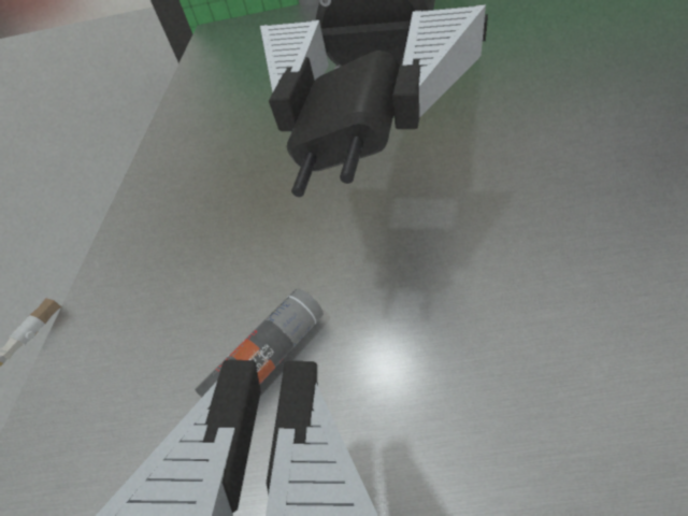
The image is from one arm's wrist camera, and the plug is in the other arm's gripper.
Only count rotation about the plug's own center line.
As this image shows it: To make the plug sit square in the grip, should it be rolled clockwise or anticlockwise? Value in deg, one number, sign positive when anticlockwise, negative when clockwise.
-20
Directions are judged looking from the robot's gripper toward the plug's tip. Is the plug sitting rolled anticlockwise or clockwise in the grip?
clockwise
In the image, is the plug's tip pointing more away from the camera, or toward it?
toward
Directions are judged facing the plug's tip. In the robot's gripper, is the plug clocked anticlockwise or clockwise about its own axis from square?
anticlockwise
